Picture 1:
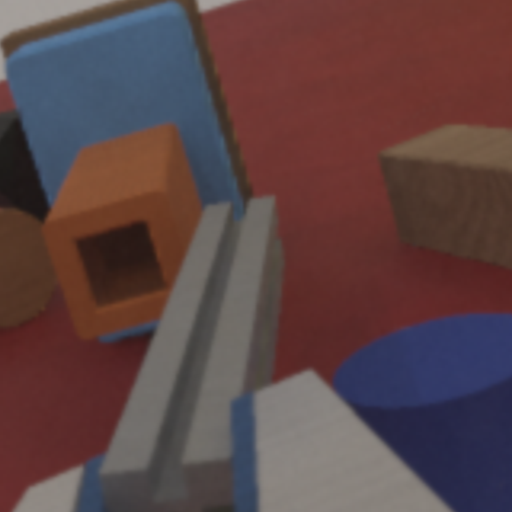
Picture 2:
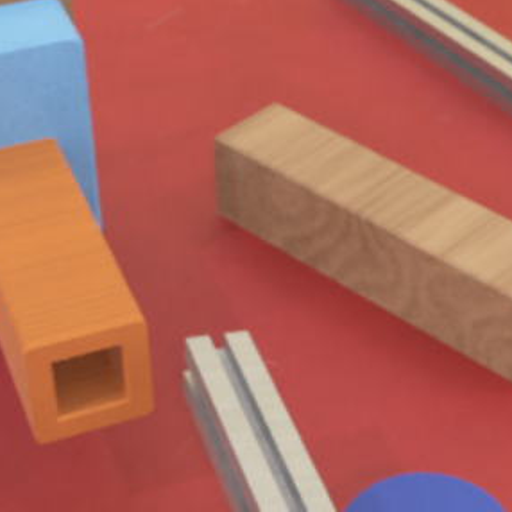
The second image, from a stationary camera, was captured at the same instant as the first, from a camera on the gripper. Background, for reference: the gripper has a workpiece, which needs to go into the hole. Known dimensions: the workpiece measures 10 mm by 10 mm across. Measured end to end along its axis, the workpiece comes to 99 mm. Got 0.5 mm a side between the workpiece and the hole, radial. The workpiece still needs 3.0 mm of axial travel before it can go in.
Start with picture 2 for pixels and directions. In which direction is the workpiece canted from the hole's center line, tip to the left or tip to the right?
Right
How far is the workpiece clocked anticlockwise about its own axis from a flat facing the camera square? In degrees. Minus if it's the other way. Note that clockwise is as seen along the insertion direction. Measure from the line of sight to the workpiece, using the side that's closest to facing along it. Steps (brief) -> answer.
Across its tip, its midline runs from (184, 364) to (245, 356)
Square to the camera, that would run from (185, 374) to (243, 347)
So it's rolled about 23° clockwise
So: -23
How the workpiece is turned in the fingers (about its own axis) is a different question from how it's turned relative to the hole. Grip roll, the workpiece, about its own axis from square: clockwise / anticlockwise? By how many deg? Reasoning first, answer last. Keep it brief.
Across its tip, its midline runs from (184, 364) to (245, 356)
Square in the fingers, that would run from (184, 371) to (244, 350)
So it's rolled about 15° clockwise
So: 15° clockwise
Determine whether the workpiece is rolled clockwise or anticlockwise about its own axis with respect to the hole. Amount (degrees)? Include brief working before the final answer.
Across its tip, its midline runs from (184, 364) to (245, 356)
Matched to the hole, that would run from (184, 367) to (245, 353)
So it's rolled about 7° clockwise
So: 7° clockwise
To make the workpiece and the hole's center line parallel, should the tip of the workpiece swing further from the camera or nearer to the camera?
Nearer
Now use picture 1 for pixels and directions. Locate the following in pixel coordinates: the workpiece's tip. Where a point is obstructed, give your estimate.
(245, 234)
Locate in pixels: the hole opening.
(121, 266)
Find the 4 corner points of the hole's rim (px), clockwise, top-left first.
(74, 241), (145, 221), (167, 290), (97, 309)
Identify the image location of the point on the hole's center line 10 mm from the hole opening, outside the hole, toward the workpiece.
(116, 285)
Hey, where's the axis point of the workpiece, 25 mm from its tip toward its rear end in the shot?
(235, 277)
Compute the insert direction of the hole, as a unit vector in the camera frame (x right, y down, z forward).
[-0.01, -0.29, 0.96]
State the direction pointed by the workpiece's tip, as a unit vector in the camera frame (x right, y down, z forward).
[0.07, -0.26, 0.96]
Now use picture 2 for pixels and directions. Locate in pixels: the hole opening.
(90, 382)
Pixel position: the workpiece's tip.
(214, 360)
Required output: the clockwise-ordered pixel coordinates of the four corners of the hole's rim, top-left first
(52, 365), (122, 346), (127, 399), (59, 419)
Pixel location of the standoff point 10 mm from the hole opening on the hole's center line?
(108, 424)
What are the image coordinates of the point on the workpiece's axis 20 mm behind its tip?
(250, 439)
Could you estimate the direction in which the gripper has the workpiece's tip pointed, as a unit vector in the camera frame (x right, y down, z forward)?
[-0.33, -0.45, 0.83]
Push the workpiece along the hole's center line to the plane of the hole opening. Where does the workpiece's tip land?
(208, 349)
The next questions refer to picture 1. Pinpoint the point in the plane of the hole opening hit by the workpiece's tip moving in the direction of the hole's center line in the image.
(245, 228)
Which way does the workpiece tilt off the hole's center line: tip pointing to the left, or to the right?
Right
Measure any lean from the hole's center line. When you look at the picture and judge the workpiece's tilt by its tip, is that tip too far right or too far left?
The tip is too far right.
